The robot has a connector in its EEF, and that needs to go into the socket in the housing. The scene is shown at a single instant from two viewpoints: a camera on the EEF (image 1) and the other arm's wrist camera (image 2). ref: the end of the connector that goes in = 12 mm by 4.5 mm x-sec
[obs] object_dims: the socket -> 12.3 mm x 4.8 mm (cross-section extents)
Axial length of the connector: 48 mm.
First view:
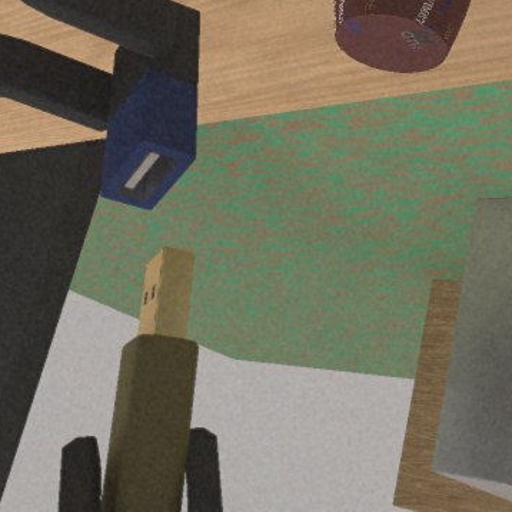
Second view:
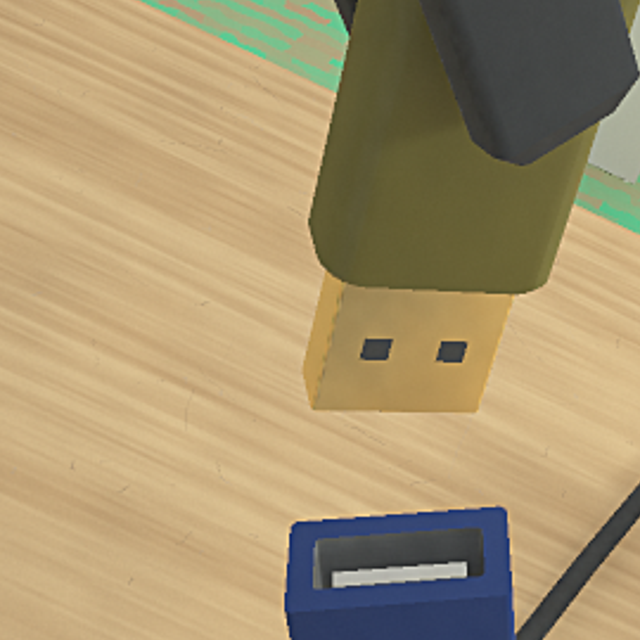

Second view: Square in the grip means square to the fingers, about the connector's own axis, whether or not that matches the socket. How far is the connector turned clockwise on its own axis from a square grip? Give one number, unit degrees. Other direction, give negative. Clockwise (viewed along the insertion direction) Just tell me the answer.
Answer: 14.0
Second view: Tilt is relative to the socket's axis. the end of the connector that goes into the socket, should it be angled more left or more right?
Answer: right
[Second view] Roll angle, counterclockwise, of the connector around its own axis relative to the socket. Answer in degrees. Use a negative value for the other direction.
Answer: 11.5
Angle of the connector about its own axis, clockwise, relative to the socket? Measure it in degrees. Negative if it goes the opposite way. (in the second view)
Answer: -11.5
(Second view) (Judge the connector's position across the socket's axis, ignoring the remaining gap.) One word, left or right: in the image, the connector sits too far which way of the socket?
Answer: right
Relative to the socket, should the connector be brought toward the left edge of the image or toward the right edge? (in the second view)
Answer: It should be brought toward the left edge.
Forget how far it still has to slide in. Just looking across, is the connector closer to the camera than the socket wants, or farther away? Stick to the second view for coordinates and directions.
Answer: farther away
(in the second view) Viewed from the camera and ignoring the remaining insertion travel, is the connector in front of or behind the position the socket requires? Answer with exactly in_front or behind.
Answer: behind
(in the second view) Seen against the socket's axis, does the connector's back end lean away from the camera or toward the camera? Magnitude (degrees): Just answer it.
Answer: Away, 1.2°
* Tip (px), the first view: (170, 257)
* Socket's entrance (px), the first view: (146, 177)
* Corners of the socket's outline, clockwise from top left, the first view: (149, 151), (179, 160), (144, 201), (115, 193)
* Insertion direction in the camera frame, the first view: [-0.01, -0.81, 0.59]
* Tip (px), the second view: (390, 393)
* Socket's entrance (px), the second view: (399, 557)
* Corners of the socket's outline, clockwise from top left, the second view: (315, 539), (482, 526), (485, 576), (312, 589)
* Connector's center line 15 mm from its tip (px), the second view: (438, 218)
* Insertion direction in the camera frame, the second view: [0.00, 0.81, 0.59]
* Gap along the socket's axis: 12 mm
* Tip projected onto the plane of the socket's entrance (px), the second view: (402, 511)
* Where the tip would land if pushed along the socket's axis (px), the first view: (173, 186)
